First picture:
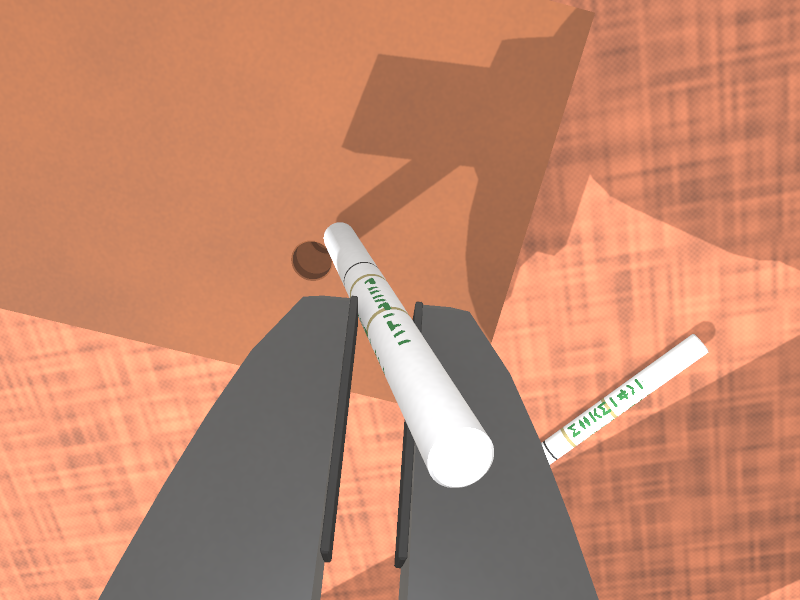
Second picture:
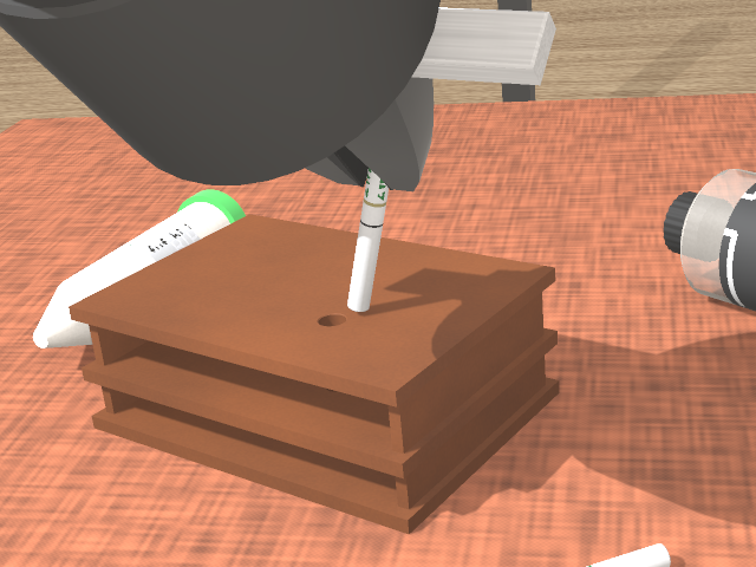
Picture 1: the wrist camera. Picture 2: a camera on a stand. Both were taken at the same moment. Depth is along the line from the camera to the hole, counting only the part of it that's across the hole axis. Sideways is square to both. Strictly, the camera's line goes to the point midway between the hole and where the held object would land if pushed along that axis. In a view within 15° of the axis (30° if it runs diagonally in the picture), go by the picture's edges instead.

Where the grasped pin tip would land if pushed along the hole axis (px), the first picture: (340, 235)
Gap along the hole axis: 2 mm
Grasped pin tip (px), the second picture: (358, 306)
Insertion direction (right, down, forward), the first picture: [0.03, -0.31, 0.95]

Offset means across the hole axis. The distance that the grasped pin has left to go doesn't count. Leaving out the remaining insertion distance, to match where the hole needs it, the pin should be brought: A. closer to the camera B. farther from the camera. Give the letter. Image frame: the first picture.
B
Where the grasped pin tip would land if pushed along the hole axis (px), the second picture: (358, 313)
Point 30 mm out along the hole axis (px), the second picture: (318, 200)
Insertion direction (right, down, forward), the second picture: [0.09, 0.91, 0.40]
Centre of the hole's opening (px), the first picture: (312, 260)
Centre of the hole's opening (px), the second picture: (332, 319)
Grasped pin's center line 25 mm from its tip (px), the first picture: (365, 285)
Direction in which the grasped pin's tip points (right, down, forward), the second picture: [-0.14, 0.85, 0.51]
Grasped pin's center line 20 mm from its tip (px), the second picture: (369, 233)

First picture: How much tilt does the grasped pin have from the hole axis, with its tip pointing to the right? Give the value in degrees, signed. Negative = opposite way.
-14

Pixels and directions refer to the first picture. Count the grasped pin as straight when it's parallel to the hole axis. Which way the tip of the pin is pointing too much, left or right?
It points too much to the left.
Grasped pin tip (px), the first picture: (339, 237)

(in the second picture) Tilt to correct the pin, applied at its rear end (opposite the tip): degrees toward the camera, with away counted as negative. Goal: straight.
-8°
